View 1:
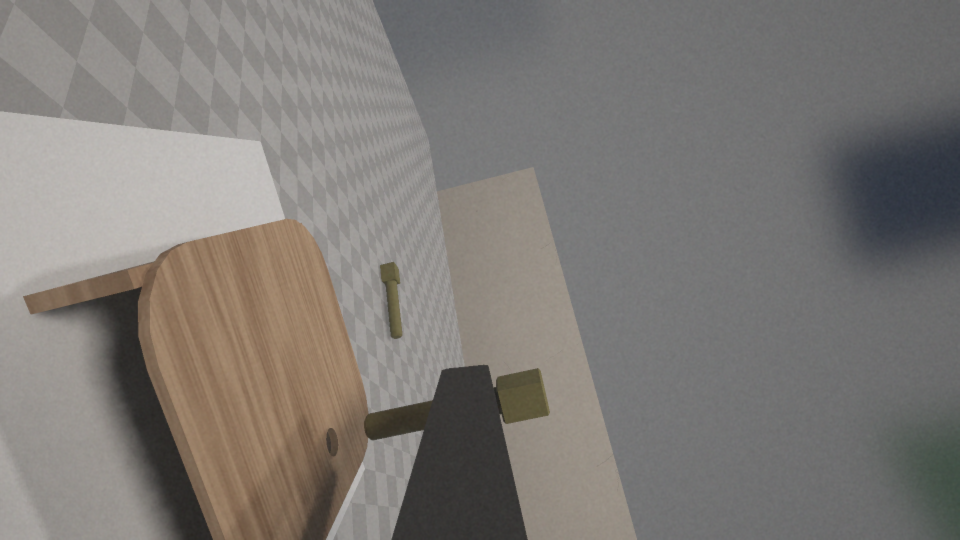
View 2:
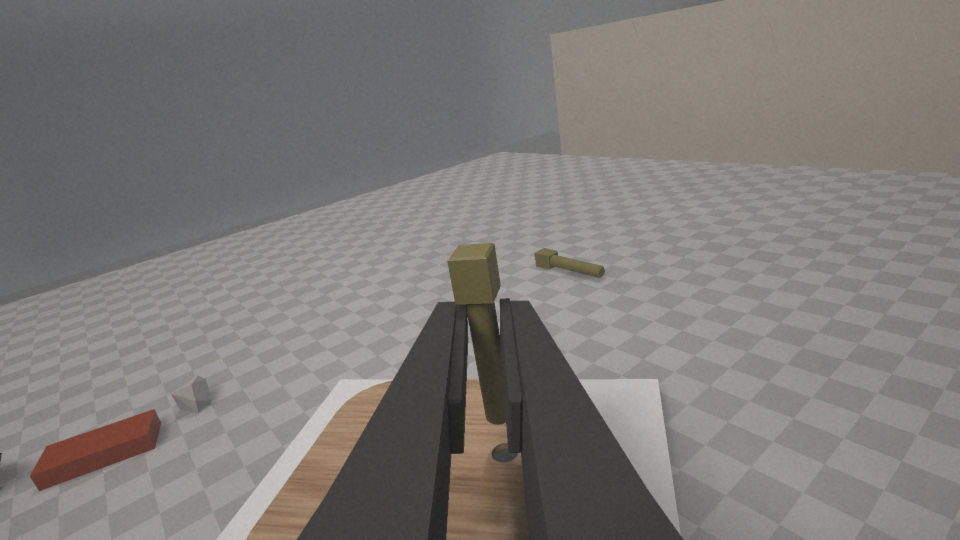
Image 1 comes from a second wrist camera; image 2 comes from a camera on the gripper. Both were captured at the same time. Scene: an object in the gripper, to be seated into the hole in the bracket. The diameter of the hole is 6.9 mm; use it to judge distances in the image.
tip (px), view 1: [367, 427]
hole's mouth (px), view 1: [332, 441]
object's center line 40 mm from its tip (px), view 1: [523, 395]
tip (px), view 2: [499, 418]
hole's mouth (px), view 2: [504, 452]
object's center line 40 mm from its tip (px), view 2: [474, 273]
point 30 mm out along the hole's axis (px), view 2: [486, 351]
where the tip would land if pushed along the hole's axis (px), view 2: [504, 445]
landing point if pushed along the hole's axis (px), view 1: [334, 434]
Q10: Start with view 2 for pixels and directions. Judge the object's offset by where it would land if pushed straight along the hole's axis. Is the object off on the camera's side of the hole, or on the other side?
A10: the other side
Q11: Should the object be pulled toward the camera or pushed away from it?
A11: pulled
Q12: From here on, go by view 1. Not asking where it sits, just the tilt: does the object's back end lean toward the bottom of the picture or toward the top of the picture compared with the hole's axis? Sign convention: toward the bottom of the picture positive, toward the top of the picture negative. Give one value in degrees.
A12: 0
